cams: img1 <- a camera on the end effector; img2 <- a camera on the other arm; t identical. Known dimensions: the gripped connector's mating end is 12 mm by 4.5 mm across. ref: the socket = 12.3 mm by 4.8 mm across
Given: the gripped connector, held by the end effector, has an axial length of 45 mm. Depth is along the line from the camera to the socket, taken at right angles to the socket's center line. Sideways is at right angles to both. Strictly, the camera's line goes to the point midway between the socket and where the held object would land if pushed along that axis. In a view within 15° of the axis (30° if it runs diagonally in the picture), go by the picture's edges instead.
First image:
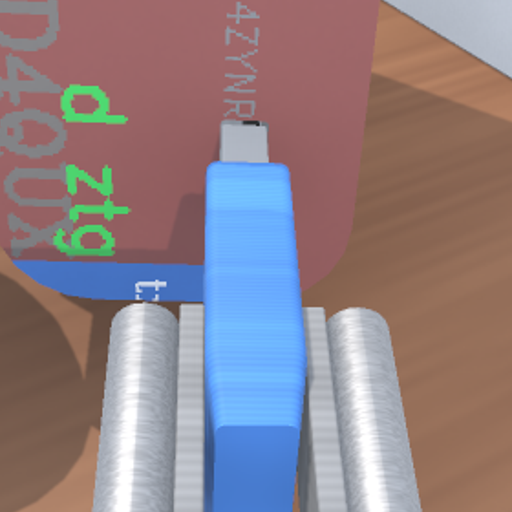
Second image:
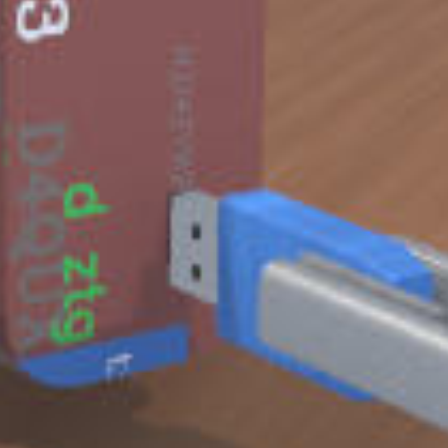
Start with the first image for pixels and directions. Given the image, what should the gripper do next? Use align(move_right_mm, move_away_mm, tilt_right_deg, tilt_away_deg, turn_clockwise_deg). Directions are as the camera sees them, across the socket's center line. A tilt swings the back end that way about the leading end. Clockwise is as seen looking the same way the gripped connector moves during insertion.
align(0.1, -0.1, 0, 0, 0)
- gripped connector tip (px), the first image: (241, 175)
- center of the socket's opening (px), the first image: (242, 173)
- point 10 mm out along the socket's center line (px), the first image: (244, 228)
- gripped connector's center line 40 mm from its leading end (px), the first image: (251, 448)
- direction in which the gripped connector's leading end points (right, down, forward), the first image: [-0.06, -0.67, 0.74]
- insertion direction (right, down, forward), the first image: [-0.06, -0.67, 0.74]
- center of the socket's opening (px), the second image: (184, 236)
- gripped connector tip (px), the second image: (184, 237)
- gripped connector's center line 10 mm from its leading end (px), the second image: (230, 258)
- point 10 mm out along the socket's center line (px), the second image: (230, 256)
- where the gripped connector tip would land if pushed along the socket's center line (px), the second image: (183, 237)
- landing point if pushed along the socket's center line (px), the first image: (241, 174)

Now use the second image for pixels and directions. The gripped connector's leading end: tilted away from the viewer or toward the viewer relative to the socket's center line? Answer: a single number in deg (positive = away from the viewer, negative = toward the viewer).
0
